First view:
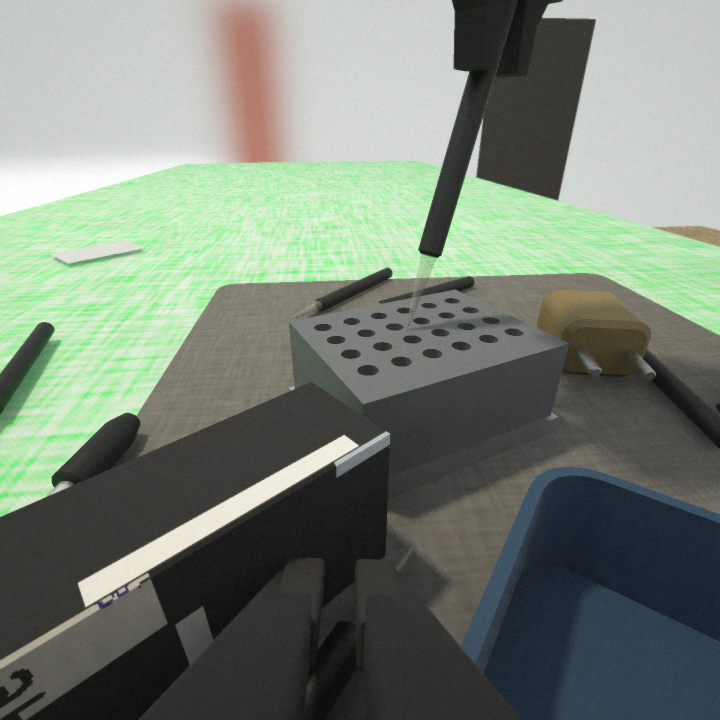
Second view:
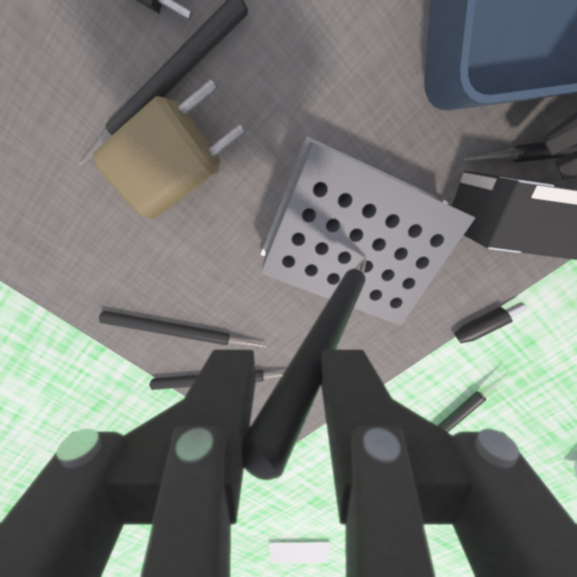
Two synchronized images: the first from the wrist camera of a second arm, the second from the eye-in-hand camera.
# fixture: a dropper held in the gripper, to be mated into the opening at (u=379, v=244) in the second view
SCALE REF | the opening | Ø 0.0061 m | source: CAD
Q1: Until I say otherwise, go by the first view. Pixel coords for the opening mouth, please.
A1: [412, 339]

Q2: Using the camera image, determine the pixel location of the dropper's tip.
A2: [408, 325]

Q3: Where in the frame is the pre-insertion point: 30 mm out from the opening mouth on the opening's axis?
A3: [418, 246]

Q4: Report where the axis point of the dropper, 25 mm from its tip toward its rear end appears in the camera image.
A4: [429, 252]

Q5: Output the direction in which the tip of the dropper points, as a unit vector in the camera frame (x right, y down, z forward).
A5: [-0.26, 0.94, 0.21]

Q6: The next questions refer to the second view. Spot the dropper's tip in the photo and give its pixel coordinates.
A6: [365, 257]

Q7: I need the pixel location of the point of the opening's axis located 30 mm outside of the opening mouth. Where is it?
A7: [402, 272]

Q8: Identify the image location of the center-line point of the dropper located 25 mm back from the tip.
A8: [354, 278]

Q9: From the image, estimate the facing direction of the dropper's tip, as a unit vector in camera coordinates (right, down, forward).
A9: [0.38, -0.39, 0.84]

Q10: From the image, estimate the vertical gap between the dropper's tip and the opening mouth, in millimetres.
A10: 1.3

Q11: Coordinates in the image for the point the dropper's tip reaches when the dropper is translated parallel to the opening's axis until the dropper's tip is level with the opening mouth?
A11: [364, 256]

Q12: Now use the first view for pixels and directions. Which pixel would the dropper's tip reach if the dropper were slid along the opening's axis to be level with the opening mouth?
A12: [407, 329]

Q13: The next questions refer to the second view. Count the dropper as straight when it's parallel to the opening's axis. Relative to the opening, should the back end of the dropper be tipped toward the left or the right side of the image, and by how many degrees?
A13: Toward the right side, 22.1 degrees

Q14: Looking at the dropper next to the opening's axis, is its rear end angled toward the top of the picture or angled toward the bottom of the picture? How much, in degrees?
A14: 1.3 degrees up

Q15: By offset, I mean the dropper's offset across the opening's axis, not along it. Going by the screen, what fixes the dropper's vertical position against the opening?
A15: Bring it higher

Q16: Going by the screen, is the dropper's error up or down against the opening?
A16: The error is down on the screen.

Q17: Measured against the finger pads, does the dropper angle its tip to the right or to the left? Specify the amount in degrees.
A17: 22.1 degrees right

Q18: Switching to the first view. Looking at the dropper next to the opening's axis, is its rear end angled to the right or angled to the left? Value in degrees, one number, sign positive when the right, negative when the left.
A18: 13.0

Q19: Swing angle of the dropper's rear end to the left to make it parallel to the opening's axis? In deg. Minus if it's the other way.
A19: 13.0
